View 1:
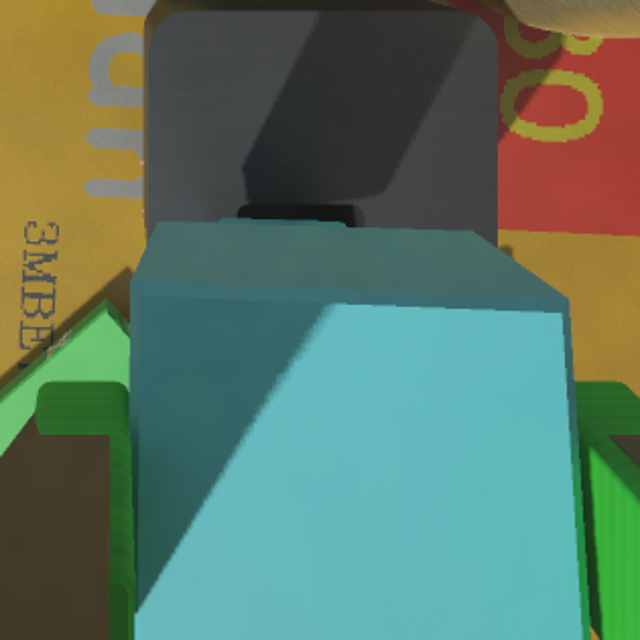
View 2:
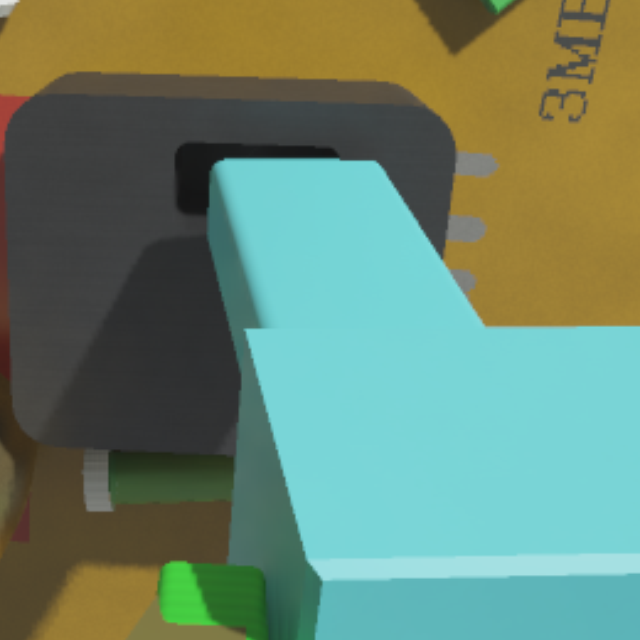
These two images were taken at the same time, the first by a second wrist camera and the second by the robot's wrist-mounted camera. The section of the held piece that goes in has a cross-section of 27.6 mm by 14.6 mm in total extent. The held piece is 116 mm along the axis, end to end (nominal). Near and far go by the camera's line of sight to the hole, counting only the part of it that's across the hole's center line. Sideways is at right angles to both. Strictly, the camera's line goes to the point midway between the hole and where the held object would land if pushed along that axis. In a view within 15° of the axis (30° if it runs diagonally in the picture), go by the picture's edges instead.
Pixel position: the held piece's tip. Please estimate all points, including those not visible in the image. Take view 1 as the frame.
[281, 255]
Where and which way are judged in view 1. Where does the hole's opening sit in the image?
[300, 238]
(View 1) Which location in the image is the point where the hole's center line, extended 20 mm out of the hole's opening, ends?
[320, 274]
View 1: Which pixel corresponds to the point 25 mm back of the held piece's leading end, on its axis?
[288, 283]
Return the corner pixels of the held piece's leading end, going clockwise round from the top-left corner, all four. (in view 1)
[219, 222], [343, 226], [345, 289], [219, 285]
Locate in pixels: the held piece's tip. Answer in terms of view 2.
[292, 201]
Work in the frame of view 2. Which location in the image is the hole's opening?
[255, 189]
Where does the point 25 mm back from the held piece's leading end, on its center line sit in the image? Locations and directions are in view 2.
[320, 266]
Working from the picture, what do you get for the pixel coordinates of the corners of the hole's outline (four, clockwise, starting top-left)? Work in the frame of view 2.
[175, 141], [341, 147], [333, 236], [172, 230]
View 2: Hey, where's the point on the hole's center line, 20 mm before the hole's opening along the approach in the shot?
[257, 214]
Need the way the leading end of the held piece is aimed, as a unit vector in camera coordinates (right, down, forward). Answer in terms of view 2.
[-0.06, -0.56, 0.83]
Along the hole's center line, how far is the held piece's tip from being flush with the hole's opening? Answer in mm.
9.7 mm
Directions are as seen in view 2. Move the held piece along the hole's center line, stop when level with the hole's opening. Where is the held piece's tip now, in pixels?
[290, 190]
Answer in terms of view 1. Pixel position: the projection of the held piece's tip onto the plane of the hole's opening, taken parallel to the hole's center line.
[273, 239]
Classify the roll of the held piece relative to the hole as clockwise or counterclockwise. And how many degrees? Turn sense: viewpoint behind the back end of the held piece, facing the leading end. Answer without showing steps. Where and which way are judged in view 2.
0.0 degrees
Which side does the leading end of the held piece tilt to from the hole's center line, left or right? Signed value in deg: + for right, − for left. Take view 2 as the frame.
-6.9
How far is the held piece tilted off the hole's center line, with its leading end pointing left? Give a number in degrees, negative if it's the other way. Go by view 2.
+6.9
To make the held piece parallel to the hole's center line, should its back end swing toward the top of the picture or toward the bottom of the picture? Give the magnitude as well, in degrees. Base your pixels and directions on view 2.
9.5 degrees up
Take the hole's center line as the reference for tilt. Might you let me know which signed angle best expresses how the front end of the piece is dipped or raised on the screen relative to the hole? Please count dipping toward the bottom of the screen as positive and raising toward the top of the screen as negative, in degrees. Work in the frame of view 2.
-9.5°
